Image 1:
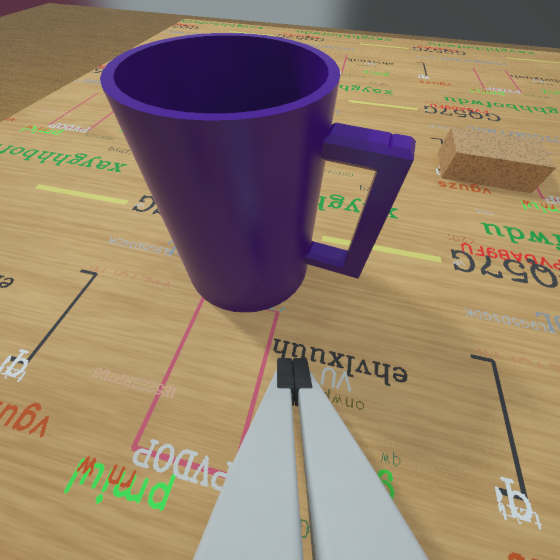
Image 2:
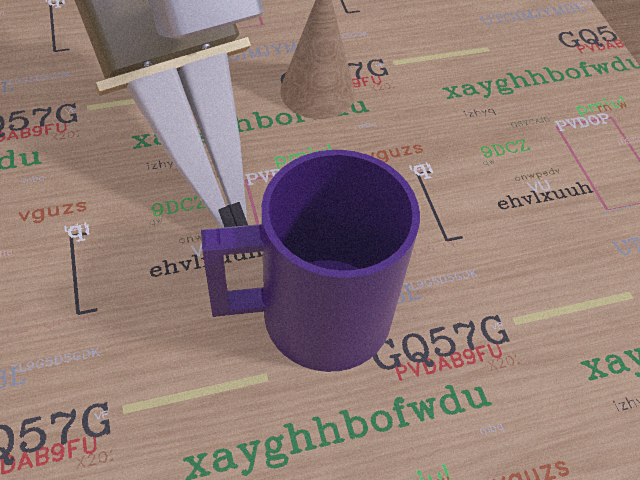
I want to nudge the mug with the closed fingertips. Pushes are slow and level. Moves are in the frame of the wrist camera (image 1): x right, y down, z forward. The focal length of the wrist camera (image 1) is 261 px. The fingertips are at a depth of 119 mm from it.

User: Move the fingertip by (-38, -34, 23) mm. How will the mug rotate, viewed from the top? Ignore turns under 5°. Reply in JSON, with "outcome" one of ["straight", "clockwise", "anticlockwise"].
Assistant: {"outcome": "clockwise"}
